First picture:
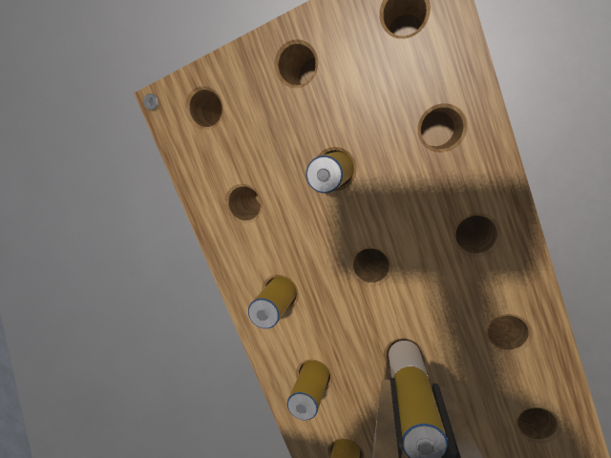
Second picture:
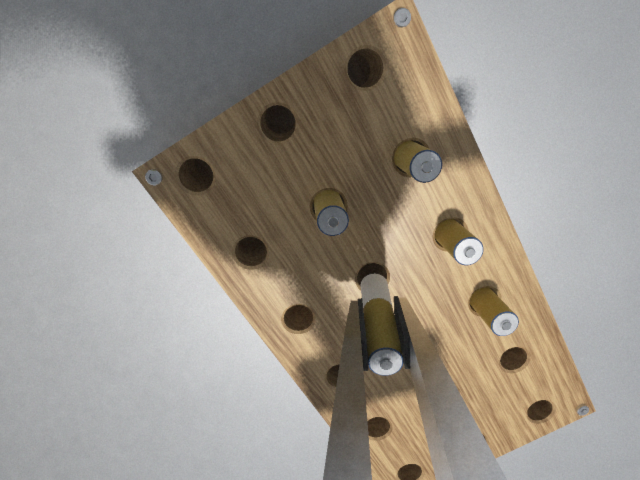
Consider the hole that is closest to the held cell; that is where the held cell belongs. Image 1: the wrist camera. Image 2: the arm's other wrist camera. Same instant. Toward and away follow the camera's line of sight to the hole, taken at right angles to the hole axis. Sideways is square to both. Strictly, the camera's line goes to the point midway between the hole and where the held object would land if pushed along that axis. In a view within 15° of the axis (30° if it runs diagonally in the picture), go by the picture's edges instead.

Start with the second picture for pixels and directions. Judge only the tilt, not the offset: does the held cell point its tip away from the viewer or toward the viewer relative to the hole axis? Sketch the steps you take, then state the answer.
If it were straight, the held cell would be seen about 29° from end-on
It's seen about 31° from end-on
Its back end leans 31 - 29 = 2° away from the viewer, so its tip points toward the viewer
Answer: toward

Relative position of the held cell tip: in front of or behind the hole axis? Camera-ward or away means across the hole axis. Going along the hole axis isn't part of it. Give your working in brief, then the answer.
The second picture: tip at [374, 284], hole at [372, 278]
The first picture: tip at [404, 354], hole at [404, 356]
Let g be the gap along the axis, d the offset away from the second picture's camera, and s the offset to the right in the second picture
s ≈ -0.5 mm
In the second picture it looks 2.6 mm out along the axis: 0.46 g + 0.89 d = 2.6
In the first picture it looks -0.8 mm out along the axis: 0.51 g - 0.85 d + 0.16 s = -0.8
Solving: g = 1.9 mm, d = 2.0 mm
Answer: behind

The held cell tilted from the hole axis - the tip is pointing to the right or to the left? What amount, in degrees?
right, 7°
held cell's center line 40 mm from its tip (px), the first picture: [422, 433]
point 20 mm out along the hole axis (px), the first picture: [403, 392]
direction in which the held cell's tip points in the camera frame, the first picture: [0.12, -0.18, 0.98]
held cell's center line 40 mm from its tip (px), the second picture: [384, 353]
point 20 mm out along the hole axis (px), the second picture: [382, 303]
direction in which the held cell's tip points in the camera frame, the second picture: [0.04, -0.42, 0.91]
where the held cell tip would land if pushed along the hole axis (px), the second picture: [373, 282]
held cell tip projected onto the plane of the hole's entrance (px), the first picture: [404, 351]

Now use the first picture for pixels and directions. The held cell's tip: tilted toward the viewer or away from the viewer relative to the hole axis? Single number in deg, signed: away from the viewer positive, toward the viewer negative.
3
